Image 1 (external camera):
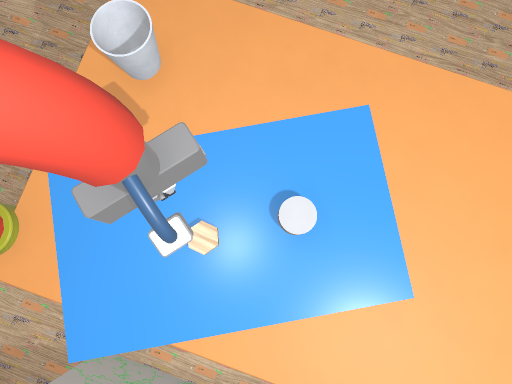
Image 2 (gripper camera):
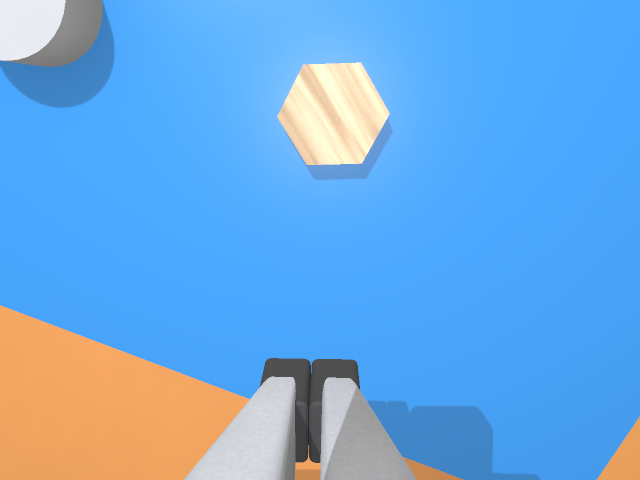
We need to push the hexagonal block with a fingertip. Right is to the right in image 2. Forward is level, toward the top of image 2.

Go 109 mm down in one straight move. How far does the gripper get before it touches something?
All the way
